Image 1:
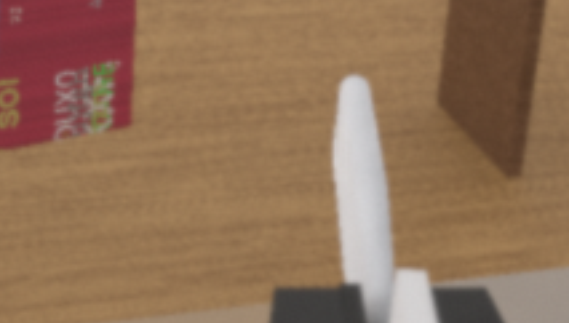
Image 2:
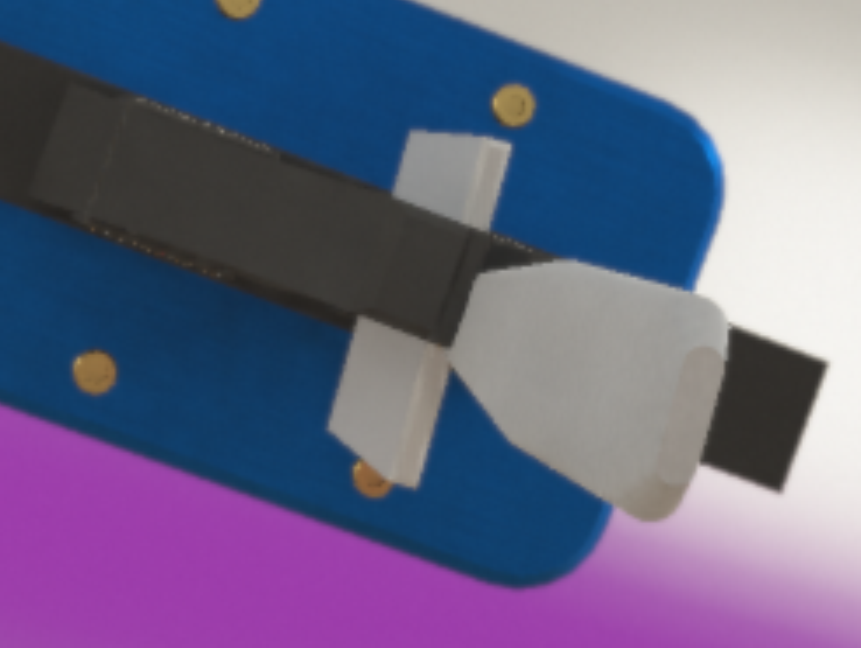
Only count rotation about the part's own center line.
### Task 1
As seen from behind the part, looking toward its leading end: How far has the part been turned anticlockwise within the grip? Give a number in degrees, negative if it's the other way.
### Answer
-5

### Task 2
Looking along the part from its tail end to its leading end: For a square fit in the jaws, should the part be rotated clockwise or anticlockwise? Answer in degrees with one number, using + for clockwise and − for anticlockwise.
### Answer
-5
